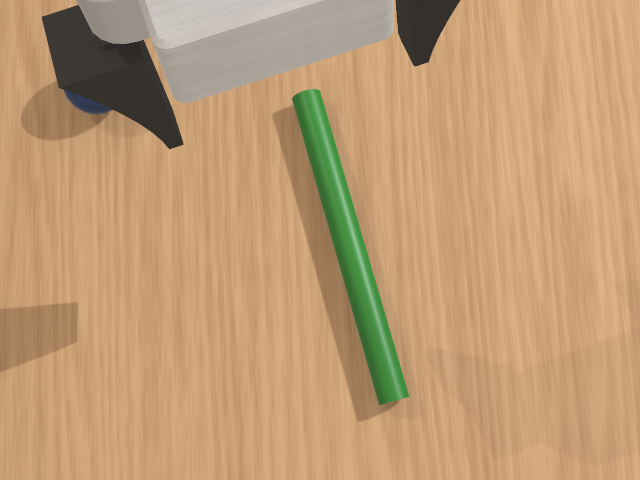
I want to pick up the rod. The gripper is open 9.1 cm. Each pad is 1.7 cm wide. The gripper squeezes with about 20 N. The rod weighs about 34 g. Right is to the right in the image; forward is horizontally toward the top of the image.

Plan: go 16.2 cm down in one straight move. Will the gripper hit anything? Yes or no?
Yes
